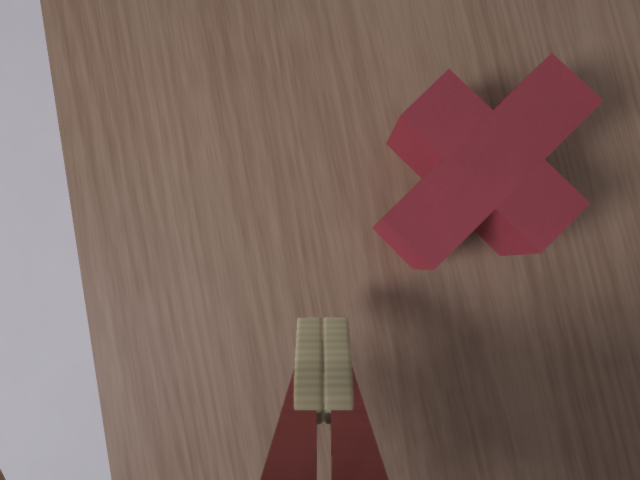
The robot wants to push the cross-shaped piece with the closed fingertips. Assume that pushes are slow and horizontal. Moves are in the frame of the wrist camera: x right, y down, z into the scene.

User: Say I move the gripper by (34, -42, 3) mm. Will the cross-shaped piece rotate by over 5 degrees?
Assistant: Yes
